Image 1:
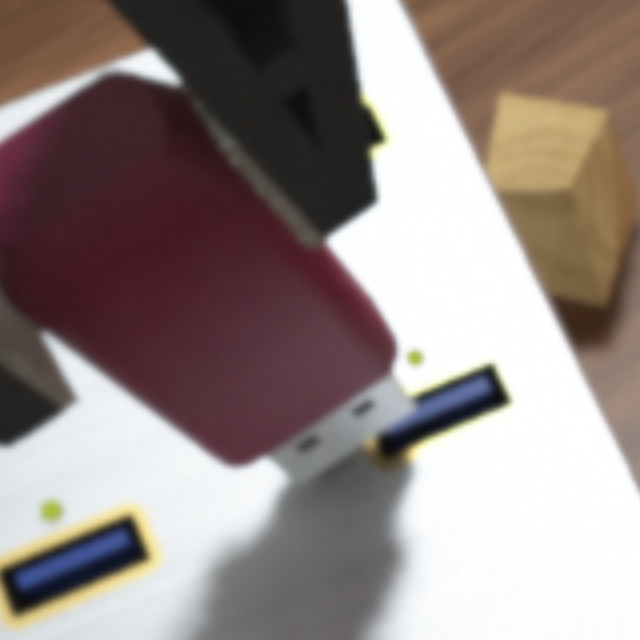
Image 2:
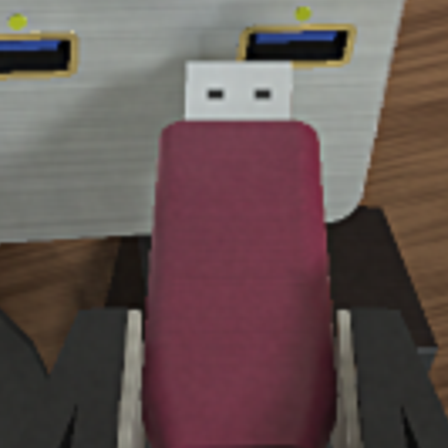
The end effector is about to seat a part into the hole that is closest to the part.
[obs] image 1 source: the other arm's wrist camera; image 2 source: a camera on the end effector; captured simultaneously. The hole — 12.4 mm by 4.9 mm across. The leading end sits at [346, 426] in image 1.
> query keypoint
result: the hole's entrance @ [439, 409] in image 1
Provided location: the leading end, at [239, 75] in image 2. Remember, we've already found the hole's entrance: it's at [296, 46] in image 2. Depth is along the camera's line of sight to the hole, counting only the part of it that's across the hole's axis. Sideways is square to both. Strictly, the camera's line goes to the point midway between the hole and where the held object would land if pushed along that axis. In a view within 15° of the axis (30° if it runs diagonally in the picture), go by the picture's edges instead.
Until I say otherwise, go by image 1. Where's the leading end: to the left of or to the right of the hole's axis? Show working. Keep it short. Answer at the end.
Leading end at [346, 426], hole at [439, 409]
Gap along the axis ≈ 4.5 mm
Pushed straight in, it lands at [355, 447]
Its miss has a component of 92.3 px to the left
Scale that way ≈ 11.75 px/mm
Offset = 92.3 / 11.75 = 7.9 mm
Answer: left
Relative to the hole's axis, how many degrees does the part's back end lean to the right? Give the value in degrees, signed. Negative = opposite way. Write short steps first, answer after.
Leading end at [346, 426]
30 mm back along its center line: [200, 287]
If it were straight, that would be at [275, 258]
The difference has a component of 81.0 px to the left
At about 14.74 px/mm, that's 81.0 / 14.74 = 5.5 mm
Its back end leans asin(5.5 / 30) = 11° that way, so its leading end points to the right
Answer: -11
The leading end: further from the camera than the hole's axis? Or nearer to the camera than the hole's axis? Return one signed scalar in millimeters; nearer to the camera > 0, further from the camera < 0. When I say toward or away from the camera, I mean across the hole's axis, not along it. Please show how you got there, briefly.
Image 1: leading end at [346, 426], hole at [439, 409]
Image 2: leading end at [239, 75], hole at [296, 46]
Let g be the gap along the axis, d the offset away from image 1's camera, and s the offset to the right in image 1
s ≈ -7.9 mm
In image 1 it looks 0.8 mm out along the axis: 0.41 g + 0.91 d + 0.05 s = 0.8
In image 2 it looks 1.1 mm out along the axis: 0.68 g - 0.66 d + 0.32 s = 1.1
Solving: g = 4.6 mm, d = -0.8 mm
Answer: 0.8
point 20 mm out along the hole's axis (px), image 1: [408, 306]
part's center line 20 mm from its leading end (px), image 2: [239, 204]
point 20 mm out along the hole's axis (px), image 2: [336, 169]
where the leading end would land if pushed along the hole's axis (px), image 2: [232, 49]
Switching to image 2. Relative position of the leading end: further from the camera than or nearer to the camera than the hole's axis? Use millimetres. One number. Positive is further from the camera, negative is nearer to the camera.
-2.5
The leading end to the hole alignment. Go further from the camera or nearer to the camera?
further
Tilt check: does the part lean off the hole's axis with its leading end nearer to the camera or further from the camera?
further
